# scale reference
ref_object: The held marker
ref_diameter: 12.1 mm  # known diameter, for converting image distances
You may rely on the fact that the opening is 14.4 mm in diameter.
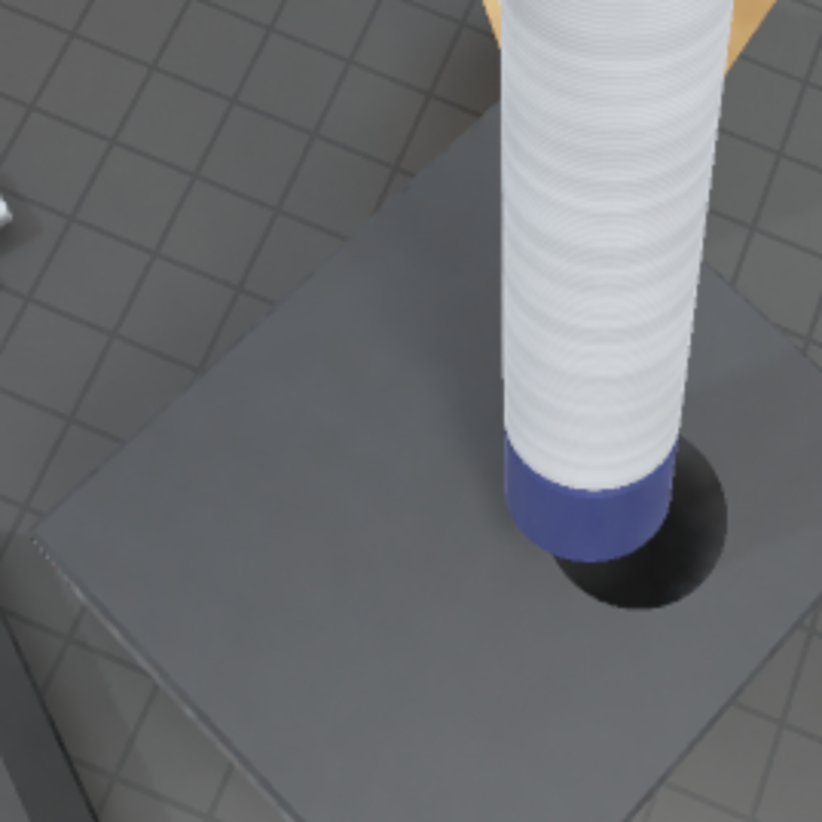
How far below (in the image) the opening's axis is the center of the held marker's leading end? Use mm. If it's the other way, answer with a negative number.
0
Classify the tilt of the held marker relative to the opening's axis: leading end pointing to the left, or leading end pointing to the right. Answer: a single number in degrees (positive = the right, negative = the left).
6
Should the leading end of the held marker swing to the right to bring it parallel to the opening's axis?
No
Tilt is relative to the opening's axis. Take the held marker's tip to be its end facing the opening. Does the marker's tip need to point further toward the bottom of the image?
No
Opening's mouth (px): (634, 513)
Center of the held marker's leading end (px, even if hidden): (586, 494)
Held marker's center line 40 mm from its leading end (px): (608, 122)
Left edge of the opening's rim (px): (541, 511)
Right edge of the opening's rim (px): (727, 515)
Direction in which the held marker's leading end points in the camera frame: [0.01, 0.67, 0.74]
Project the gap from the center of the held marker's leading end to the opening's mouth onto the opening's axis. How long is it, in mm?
Hard to tell when looking along the axis: about 0 to 10 mm. A side view would help.
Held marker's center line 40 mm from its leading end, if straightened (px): (706, 346)
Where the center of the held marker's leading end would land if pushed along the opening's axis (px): (577, 506)
